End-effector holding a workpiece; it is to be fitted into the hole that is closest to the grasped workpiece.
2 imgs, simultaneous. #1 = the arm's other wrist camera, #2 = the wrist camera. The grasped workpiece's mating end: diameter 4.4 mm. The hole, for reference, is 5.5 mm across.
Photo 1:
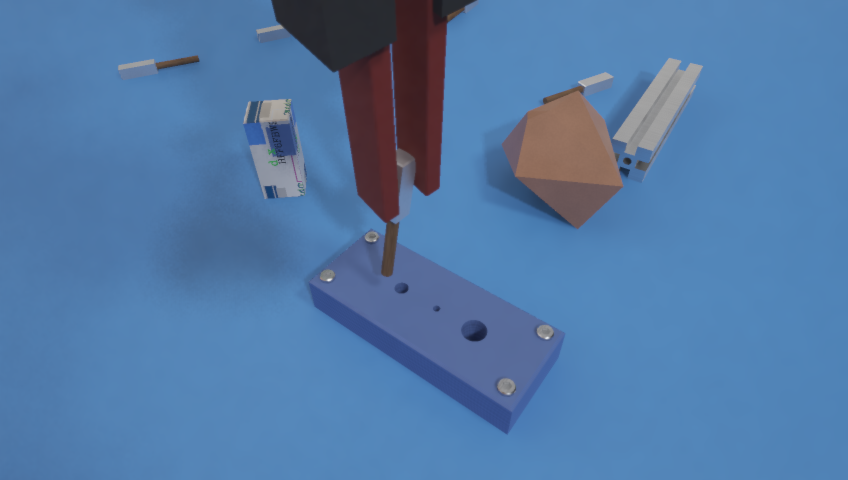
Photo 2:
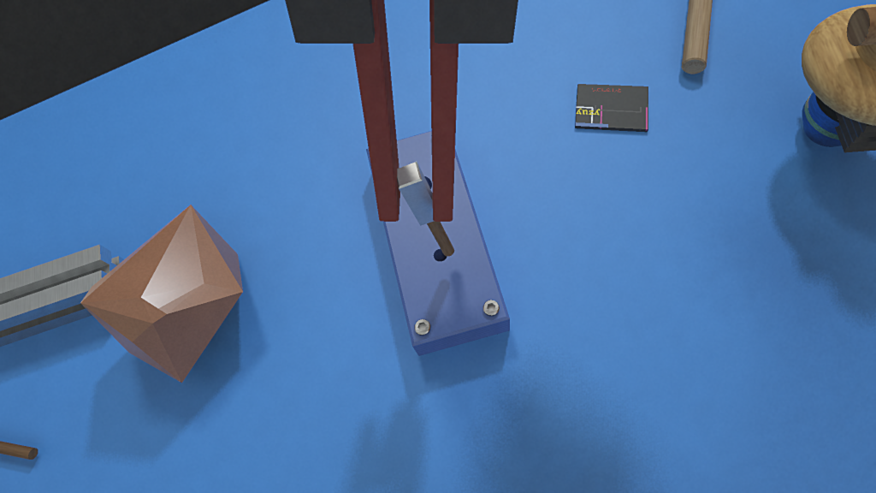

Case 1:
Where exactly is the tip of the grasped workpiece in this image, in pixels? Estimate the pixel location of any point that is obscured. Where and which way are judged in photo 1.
(386, 272)

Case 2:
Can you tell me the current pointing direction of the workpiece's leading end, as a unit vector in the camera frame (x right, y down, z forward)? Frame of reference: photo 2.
[0.25, 0.45, 0.86]

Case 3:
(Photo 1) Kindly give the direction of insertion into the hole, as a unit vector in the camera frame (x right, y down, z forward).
[0.02, 0.72, 0.70]

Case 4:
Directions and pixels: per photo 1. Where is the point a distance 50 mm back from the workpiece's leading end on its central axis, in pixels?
(400, 160)

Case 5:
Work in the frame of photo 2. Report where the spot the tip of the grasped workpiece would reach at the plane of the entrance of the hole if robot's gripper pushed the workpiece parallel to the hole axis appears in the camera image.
(451, 261)

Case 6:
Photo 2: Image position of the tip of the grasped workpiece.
(448, 251)

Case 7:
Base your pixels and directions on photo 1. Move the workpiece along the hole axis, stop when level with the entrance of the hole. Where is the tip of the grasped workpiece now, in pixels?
(388, 289)

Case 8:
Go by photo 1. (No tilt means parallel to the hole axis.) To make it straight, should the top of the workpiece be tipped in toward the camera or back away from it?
It should be tipped 2 degrees in toward the camera.

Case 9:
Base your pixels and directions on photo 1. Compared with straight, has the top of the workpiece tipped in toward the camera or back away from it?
It has tipped 2 degrees back away from the camera.

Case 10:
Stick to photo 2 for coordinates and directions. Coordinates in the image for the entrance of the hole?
(440, 255)

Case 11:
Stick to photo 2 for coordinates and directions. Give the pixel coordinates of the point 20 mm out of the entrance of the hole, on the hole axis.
(434, 233)

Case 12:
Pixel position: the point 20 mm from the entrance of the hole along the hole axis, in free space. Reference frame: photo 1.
(399, 252)

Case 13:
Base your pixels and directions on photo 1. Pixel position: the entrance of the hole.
(401, 288)

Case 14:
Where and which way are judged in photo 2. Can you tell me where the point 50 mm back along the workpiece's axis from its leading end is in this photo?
(408, 176)

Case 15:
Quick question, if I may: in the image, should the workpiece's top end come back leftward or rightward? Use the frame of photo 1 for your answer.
It should come back 8° leftward.

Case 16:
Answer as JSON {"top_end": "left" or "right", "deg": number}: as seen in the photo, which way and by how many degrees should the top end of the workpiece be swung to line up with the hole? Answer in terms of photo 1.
{"top_end": "left", "deg": 8}
